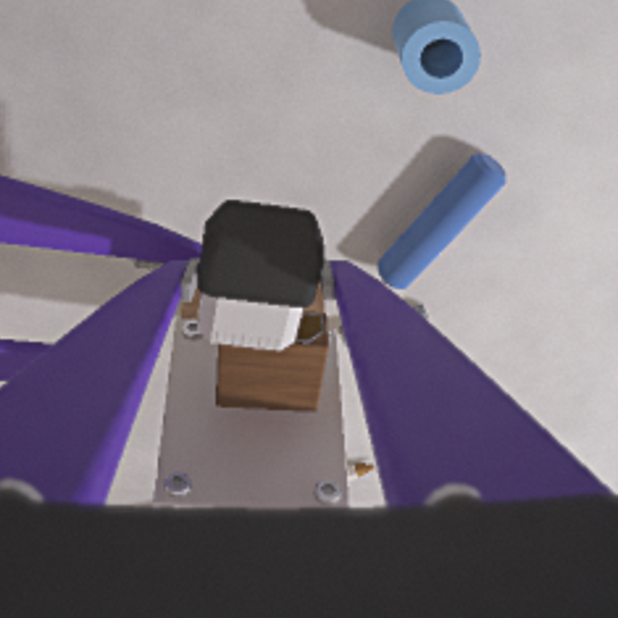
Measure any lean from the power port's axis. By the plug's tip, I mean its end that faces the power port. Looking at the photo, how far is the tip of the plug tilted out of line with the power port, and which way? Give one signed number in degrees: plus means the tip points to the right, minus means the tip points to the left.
-4.8°

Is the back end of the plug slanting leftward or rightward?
It slants rightward.

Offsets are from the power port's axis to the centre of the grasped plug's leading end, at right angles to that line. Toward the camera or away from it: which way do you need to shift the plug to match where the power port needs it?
Away

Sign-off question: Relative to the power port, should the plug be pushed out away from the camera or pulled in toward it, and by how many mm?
Out away from the camera, 7.1 mm

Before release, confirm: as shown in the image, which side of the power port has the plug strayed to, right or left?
Left

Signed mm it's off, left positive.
6.6 mm
